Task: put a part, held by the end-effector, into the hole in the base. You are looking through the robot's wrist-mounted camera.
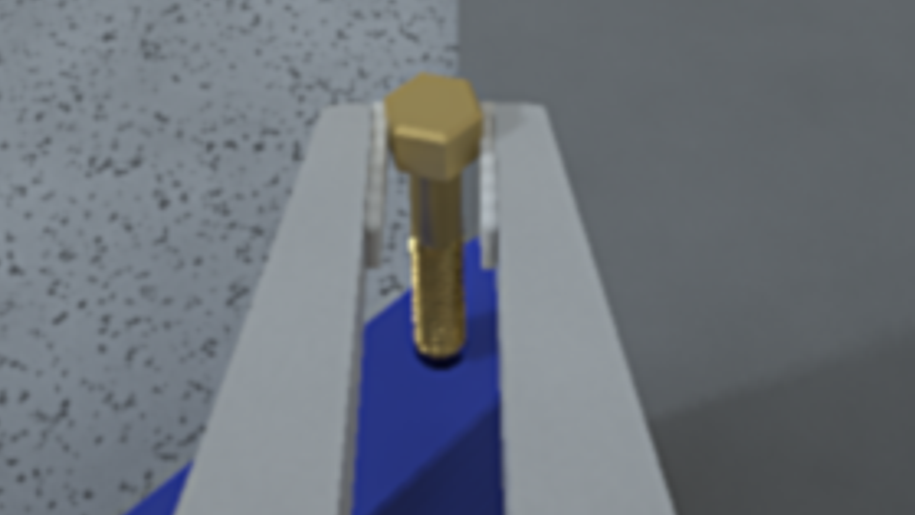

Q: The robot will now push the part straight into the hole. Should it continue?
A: Yes. It's lined up and straight, so guide it straight in.
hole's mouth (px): (440, 347)
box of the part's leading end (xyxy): [415, 315, 464, 357]
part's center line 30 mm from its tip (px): (434, 148)
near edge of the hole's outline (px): (441, 370)
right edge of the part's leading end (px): (465, 335)
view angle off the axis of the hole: 37.0°
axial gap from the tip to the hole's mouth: 2 mm
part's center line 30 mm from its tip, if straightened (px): (437, 148)
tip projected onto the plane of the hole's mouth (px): (440, 347)
